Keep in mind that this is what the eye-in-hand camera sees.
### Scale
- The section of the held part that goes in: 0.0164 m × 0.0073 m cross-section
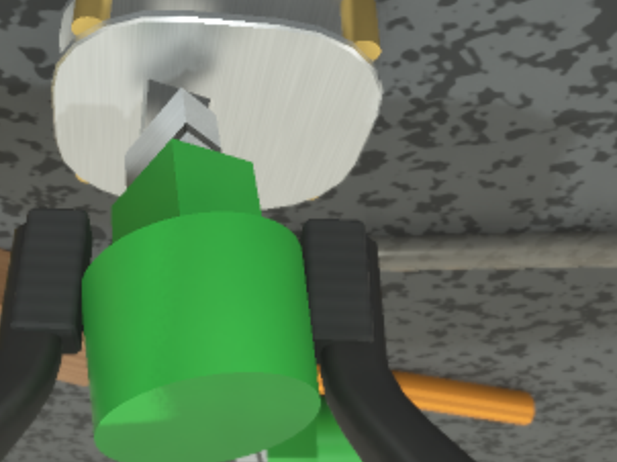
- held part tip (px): (174, 127)
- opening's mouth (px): (175, 122)
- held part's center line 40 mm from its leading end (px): (203, 400)
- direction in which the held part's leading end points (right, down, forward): [-0.10, -0.77, 0.63]
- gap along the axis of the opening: 4.8 mm
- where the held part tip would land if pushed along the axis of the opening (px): (175, 99)
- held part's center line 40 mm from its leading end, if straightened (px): (157, 411)

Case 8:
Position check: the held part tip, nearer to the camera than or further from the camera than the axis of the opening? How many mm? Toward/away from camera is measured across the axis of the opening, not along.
nearer, 5.8 mm

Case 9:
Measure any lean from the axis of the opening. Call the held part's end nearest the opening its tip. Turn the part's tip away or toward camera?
toward

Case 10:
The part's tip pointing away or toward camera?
away

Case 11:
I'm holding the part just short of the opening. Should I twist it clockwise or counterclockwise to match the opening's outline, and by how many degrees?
Counterclockwise, 26 degrees.

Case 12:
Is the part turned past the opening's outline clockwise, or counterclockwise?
clockwise

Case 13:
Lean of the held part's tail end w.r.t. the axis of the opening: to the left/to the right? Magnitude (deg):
right, 7°

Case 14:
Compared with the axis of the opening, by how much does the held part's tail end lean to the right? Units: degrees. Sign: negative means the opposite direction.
7
